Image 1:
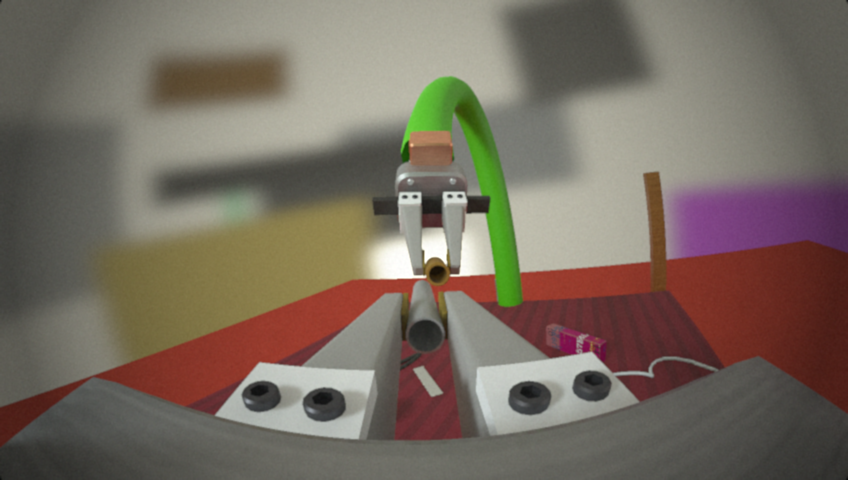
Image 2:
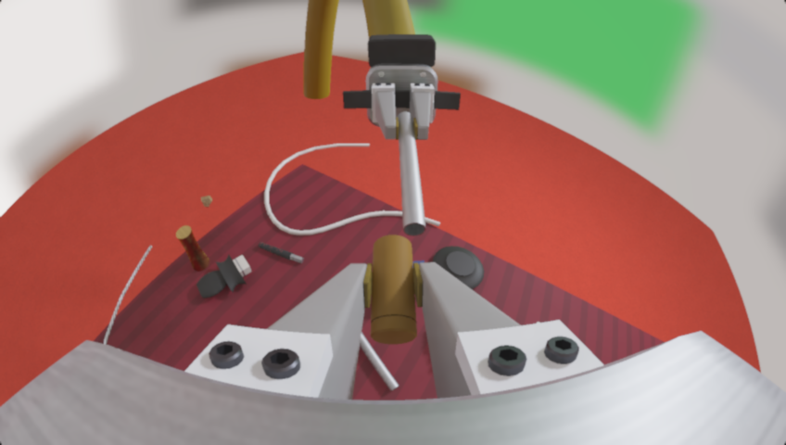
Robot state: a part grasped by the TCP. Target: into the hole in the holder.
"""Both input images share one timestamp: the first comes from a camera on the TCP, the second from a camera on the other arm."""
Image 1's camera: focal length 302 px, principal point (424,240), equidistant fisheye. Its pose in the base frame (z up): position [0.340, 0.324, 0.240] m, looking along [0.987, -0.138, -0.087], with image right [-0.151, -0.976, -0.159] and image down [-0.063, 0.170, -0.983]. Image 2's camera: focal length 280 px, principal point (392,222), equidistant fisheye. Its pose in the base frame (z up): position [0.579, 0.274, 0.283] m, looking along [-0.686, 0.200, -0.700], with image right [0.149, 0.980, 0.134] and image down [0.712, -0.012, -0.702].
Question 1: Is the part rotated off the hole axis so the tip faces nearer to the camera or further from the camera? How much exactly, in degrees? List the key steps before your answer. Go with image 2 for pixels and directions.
Tip at (414,229)
50 mm back along its center line: (408,156)
If it were straight, that would be at (408,161)
The difference has a component of 5.4 px nearer to the camera
At about 1.48 px/mm, that's 5.4 / 1.48 = 3.6 mm
Its rear end leans asin(3.6 / 50) = 4° that way, so its tip points further from the camera
Answer: 4 degrees further
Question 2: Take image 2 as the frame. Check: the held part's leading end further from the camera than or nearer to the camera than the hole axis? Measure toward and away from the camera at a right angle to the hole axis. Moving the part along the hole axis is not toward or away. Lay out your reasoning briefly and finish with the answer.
Tip at (414,229), hole at (392,246)
Gap along the axis ≈ 13.4 mm
Pushed straight in, it lands at (416,255)
Its miss has a component of 9.7 px further from the camera
Scale that way ≈ 1.53 px/mm
Offset = 9.7 / 1.53 = 6.3 mm
Answer: further
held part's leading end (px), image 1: (422,288)
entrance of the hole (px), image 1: (437,274)
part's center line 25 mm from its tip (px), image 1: (422,295)
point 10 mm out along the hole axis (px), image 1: (439,277)
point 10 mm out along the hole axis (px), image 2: (392,226)
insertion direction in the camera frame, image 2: [0.01, 0.74, -0.67]
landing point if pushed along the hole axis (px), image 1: (422,284)
